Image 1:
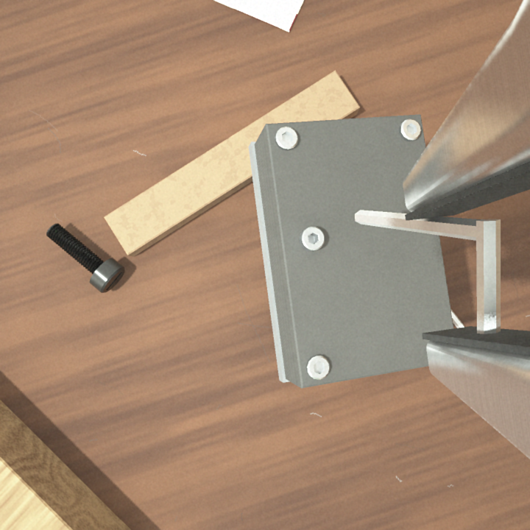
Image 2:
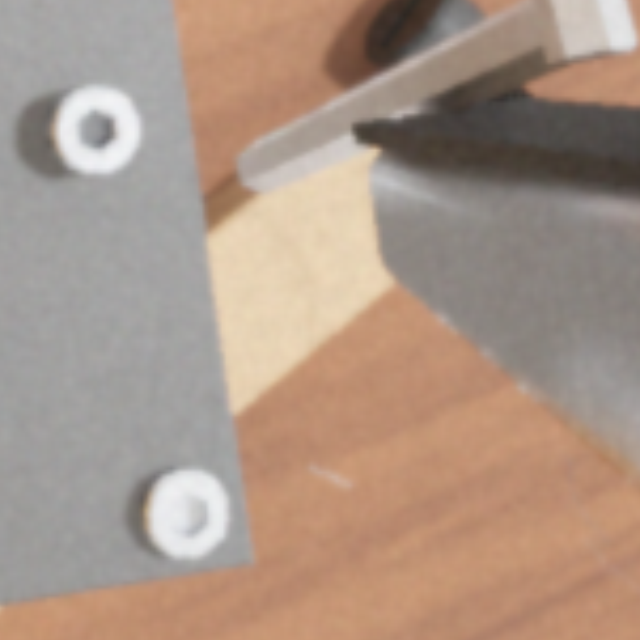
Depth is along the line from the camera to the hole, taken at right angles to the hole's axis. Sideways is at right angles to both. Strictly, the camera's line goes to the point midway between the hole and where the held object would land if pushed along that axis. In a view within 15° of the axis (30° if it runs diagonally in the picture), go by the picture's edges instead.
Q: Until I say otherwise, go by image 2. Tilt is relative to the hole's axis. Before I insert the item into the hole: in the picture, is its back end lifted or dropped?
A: Lifted

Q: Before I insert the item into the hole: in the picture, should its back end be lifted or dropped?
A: Dropped

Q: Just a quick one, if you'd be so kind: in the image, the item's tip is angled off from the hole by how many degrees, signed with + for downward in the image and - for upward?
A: +13°

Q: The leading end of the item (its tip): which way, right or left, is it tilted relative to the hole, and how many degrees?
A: Right, 3°
